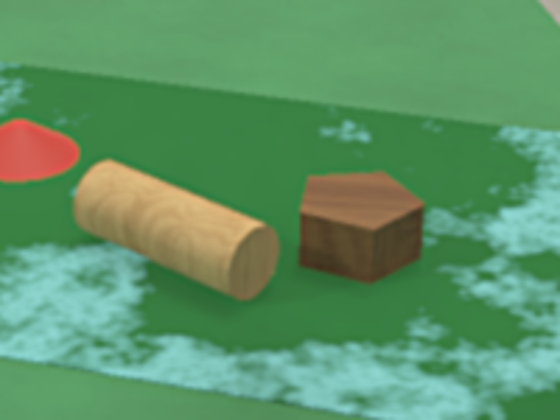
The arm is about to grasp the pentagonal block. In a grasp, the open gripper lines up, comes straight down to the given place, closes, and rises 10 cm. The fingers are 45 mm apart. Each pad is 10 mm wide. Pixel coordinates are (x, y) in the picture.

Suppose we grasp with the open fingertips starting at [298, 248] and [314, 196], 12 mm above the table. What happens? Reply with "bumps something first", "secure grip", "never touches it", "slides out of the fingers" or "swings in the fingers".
secure grip
